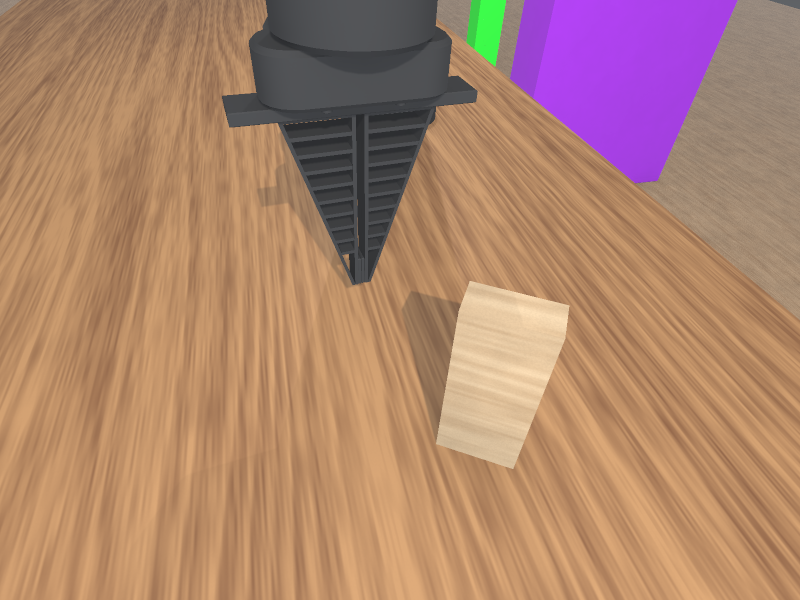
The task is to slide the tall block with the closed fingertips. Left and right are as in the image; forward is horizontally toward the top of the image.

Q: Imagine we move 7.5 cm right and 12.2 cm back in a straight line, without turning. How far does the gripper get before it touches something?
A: About 8.2 cm
